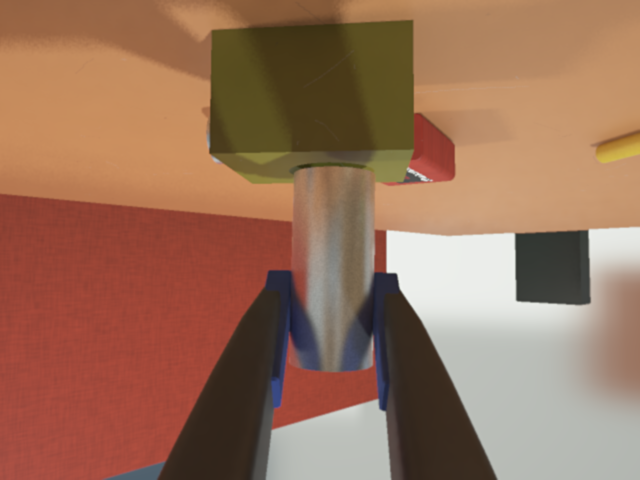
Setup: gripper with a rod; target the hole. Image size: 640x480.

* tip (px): [334, 175]
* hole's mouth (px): [331, 171]
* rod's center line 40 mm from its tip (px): [331, 342]
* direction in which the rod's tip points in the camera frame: [0.02, -1.00, 0.06]
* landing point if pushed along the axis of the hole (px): [334, 154]
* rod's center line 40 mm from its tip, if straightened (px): [333, 342]
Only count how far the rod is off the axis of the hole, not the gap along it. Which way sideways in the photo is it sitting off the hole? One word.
right
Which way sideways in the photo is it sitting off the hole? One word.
right
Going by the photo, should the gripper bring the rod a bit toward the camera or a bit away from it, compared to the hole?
A bit away from the camera, 21.1 mm.
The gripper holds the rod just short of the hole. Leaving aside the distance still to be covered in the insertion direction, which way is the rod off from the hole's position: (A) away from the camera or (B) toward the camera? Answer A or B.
B
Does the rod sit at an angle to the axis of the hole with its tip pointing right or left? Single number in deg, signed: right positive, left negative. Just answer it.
1
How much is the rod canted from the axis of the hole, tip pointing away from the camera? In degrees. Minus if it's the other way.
0
